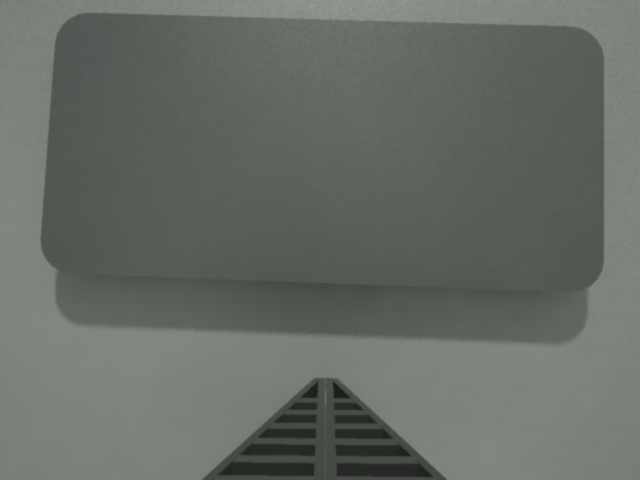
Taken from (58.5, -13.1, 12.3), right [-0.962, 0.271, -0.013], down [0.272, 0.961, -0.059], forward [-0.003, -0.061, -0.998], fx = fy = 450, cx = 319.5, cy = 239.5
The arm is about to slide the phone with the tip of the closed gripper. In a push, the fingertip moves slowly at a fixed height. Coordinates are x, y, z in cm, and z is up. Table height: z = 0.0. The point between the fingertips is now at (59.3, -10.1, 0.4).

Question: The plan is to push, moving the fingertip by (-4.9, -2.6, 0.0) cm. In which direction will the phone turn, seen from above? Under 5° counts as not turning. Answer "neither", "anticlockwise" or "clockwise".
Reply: anticlockwise

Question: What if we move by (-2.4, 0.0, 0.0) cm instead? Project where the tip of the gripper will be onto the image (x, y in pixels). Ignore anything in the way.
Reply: (415, 360)

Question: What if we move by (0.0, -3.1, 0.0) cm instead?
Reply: (293, 268)

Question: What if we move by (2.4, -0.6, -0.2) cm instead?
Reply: (233, 387)

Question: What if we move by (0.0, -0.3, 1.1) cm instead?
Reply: (322, 386)
